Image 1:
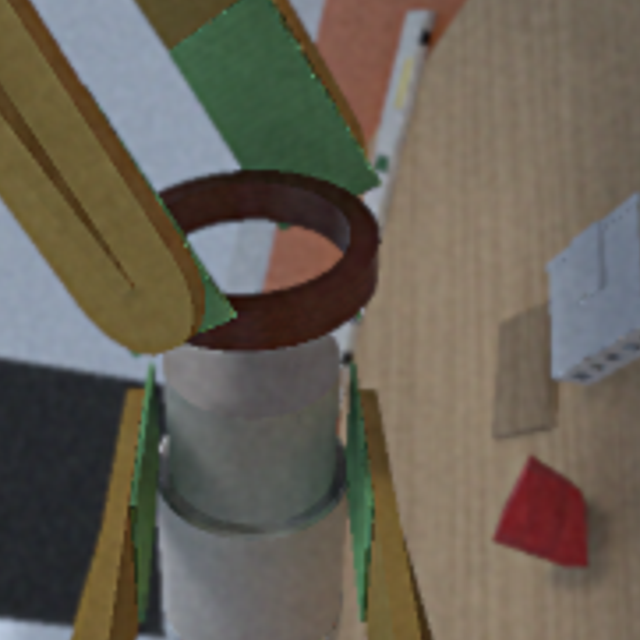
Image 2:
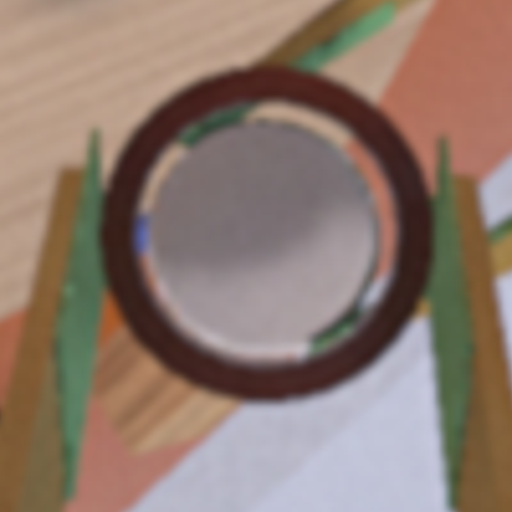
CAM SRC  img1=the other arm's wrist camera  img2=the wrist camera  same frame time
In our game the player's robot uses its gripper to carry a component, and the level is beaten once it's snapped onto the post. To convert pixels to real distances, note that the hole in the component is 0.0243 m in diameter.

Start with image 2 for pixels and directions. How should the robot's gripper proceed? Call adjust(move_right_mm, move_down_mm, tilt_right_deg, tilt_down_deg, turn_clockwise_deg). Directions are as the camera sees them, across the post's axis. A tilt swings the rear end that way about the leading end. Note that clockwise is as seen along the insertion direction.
adjust(-0.4, -0.1, 0, -3, 0)
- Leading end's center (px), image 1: (249,273)
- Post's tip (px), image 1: (252,357)
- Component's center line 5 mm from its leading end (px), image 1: (248,239)
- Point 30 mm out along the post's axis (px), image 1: (251,152)
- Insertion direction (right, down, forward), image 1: [0.00, 0.79, 0.61]
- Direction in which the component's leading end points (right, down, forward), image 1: [0.04, 0.81, 0.59]
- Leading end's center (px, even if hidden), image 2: (266,231)
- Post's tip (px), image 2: (262,233)
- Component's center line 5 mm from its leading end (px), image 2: (266,232)
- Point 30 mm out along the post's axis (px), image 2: (261,226)
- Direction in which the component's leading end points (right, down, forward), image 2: [0.03, 0.08, 1.00]
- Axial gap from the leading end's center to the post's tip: 13.5 mm
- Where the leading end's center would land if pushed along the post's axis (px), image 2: (266,234)
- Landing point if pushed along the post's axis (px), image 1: (250,358)
